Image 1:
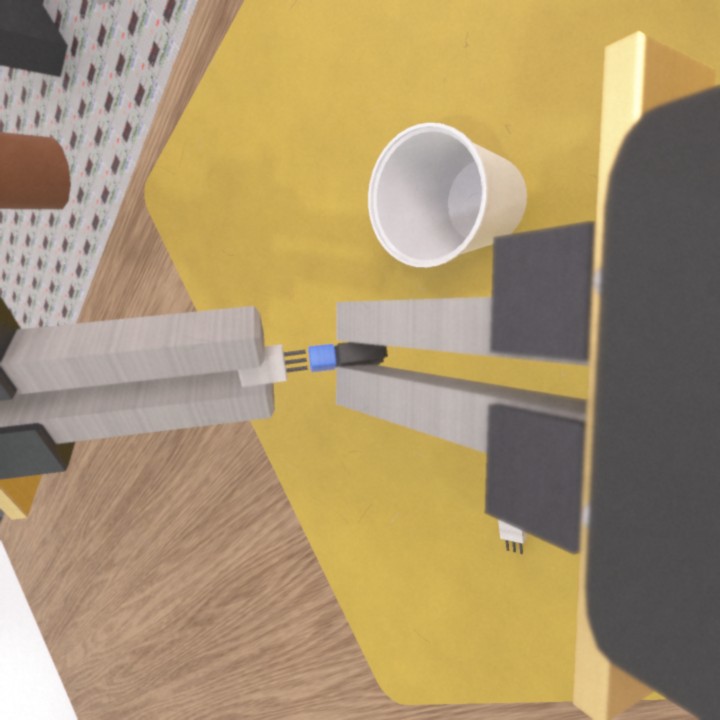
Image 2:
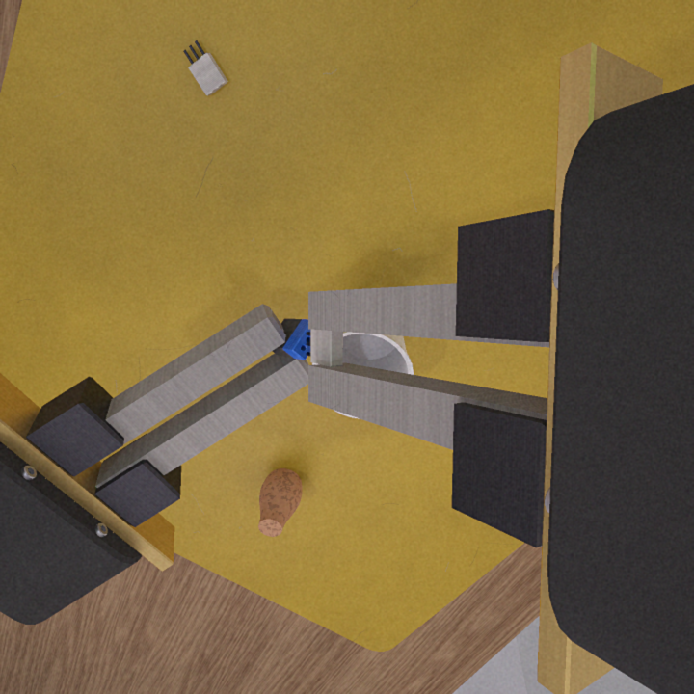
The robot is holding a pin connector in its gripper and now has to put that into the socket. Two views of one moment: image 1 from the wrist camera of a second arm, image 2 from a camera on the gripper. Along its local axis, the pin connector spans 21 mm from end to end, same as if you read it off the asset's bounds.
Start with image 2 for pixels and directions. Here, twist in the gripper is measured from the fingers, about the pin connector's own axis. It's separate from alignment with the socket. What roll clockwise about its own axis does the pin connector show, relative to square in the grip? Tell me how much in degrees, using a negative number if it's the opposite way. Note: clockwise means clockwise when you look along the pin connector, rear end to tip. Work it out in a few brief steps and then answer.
Across its tip, its midline runs from (307, 355) to (307, 331)
Square in the fingers, that would run from (307, 355) to (307, 331)
So it's rolled about 0°
=> 0
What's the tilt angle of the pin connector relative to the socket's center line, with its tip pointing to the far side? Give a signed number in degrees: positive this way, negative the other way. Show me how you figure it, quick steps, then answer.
Tip at (307, 343)
20 mm back along its center line: (335, 347)
If it were straight, that would be at (337, 347)
The difference has a component of 2.0 px to the near side
At about 2.72 px/mm, that's 2.0 / 2.72 = 0.7 mm
Its rear end leans asin(0.7 / 20) = 2° that way, so its tip points to the far side
=> 2
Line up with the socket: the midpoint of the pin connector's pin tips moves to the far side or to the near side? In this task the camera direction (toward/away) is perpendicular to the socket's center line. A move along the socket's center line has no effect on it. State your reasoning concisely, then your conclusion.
Image 2: tip at (307, 343), socket at (309, 339)
Image 1: tip at (306, 359), socket at (309, 359)
Let g be the gap along the axis, d the offset away from image 2's camera, and s the offset downward in image 2
s ≈ 1.3 mm
In image 2 it looks -0.3 mm out along the axis: 0.48 g + 0.88 d - 0.01 s = -0.3
In image 1 it looks 0.9 mm out along the axis: 1.0 g = 0.9
Solving: g = 0.9 mm, d = -0.8 mm
=> far side
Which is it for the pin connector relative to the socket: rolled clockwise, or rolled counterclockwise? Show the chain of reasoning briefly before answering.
Across its tip, its midline runs from (307, 355) to (307, 331)
Matched to the socket, that would run from (301, 353) to (314, 334)
So it's rolled about 37° counterclockwise
=> counterclockwise
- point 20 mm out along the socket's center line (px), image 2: (339, 343)
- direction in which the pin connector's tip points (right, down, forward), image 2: [-0.51, -0.07, 0.86]
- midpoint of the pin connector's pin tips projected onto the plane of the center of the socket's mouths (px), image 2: (306, 343)
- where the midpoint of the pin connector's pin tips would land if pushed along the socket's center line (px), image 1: (309, 359)
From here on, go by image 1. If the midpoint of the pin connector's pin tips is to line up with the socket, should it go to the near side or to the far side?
far side
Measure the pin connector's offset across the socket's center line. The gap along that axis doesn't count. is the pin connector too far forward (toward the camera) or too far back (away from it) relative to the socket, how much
too far forward, 1.6 mm
